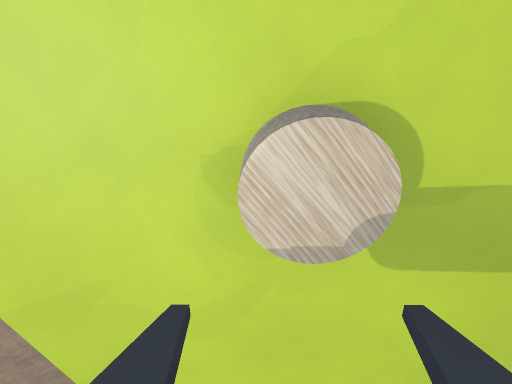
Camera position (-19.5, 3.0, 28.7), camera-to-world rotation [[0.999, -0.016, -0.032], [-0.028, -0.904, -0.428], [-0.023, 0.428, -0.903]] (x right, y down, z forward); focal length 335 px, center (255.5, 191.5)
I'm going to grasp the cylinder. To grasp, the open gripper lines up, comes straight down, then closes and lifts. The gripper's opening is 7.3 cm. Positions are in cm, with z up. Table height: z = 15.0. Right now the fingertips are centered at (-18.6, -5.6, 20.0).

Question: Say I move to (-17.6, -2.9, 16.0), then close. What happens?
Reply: It's held firmly, and lifts cleanly.

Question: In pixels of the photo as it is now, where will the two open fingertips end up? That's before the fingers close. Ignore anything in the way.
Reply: (226, 189) and (402, 187)

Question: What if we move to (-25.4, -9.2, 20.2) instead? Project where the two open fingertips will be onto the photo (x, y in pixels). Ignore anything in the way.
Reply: (29, 380) and (213, 382)

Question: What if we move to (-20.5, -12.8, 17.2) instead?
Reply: (180, 373) and (323, 374)
